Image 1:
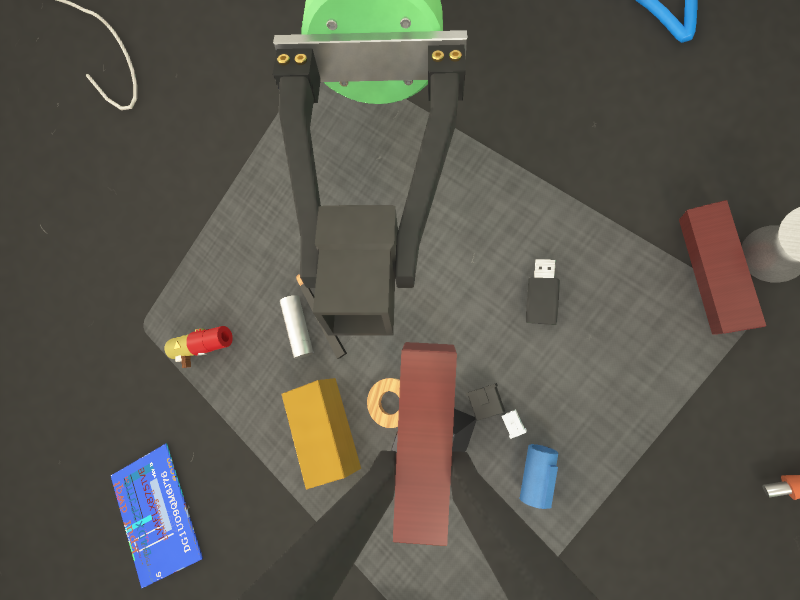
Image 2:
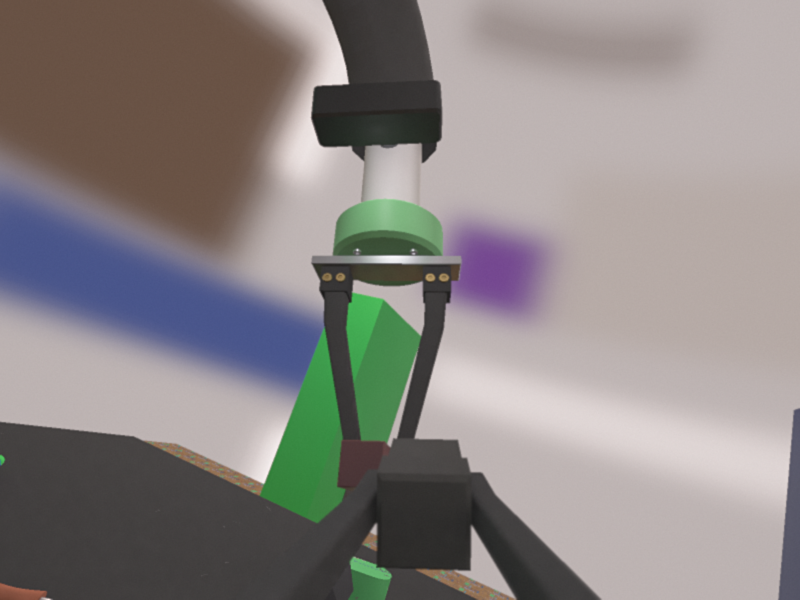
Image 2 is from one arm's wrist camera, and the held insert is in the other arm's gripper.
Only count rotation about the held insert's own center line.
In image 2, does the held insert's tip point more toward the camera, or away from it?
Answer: toward

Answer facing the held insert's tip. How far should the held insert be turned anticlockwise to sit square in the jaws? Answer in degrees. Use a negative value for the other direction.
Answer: 1
